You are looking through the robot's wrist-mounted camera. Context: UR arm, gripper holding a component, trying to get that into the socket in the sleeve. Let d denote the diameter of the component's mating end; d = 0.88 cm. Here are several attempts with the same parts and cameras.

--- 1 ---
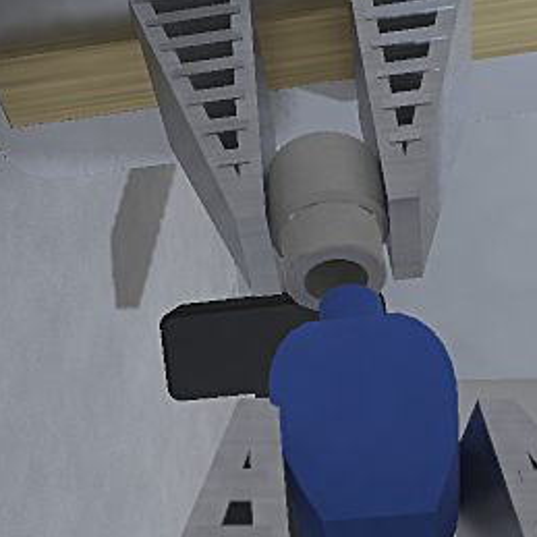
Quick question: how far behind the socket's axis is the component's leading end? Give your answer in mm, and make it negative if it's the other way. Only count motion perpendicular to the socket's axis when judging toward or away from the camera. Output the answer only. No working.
1.2
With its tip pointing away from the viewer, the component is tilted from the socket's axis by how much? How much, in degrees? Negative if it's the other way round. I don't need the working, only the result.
2
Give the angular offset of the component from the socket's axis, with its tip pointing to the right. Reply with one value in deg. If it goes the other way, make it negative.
0
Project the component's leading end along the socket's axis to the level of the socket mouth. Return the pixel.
(347, 285)
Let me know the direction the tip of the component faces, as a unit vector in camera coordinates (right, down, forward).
[0.01, -0.65, 0.76]
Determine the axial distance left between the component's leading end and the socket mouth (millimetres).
3.6 mm

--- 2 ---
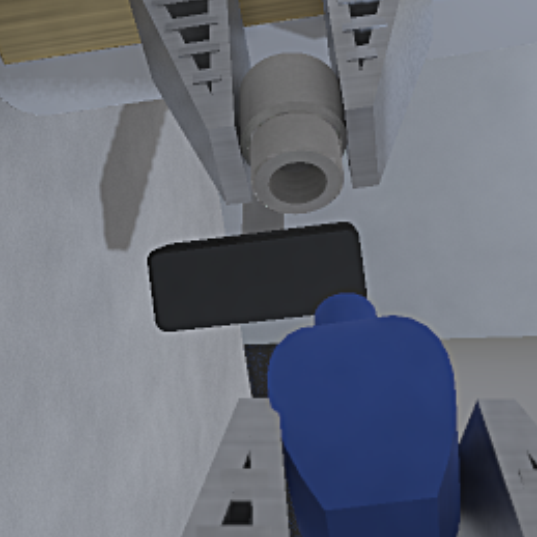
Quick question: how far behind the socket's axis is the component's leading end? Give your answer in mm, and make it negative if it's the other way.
4.4
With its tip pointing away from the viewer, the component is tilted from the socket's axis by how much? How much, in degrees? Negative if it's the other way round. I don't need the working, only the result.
9
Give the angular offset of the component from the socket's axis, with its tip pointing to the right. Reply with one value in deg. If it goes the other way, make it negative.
-2
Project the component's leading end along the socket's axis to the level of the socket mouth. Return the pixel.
(329, 199)
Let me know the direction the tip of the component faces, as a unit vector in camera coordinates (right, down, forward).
[-0.01, -0.57, 0.82]
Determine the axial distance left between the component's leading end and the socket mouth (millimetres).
23.2 mm

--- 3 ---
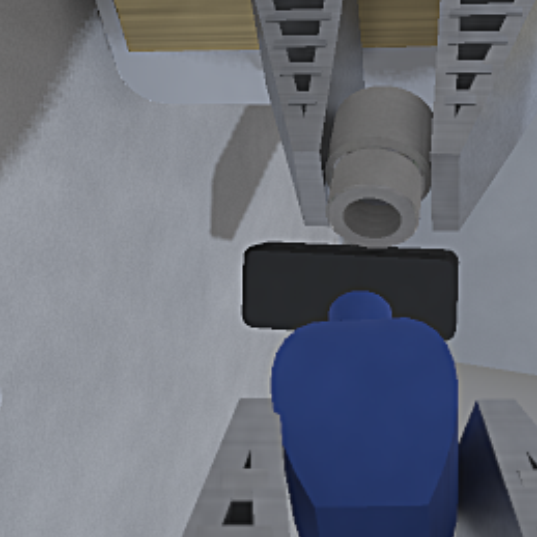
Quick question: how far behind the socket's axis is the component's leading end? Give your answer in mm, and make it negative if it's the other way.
-2.1
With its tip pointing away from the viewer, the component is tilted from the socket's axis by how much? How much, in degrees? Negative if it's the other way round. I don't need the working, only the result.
9
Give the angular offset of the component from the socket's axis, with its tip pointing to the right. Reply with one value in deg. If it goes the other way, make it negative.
-8
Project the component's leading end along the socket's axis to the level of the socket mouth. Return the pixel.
(374, 209)
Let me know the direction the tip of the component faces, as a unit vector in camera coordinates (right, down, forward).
[0.08, -0.59, 0.80]
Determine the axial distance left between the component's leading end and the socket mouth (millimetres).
20.4 mm
